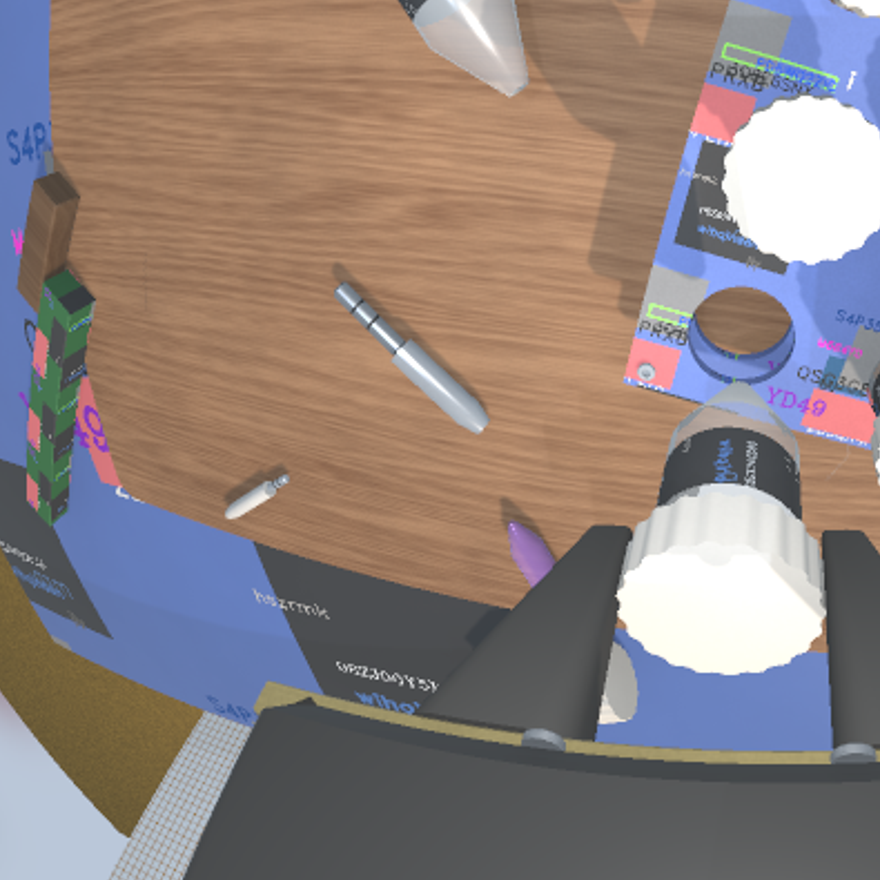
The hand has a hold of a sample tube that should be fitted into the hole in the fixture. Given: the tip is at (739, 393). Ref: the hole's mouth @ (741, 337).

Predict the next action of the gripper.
Swing the sample tube's rear end 5° nearer to the camera, pivoting on its tip. Shift the sample tube 0.8 mm to the left and 3.1 mm nearer to the camera. Then push it straight in.
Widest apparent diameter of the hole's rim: 108 px
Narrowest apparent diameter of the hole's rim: 98 px
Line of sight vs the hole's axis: 23°
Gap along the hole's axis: 25.2 mm
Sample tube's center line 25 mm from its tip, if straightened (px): (734, 452)
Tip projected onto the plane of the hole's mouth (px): (743, 348)
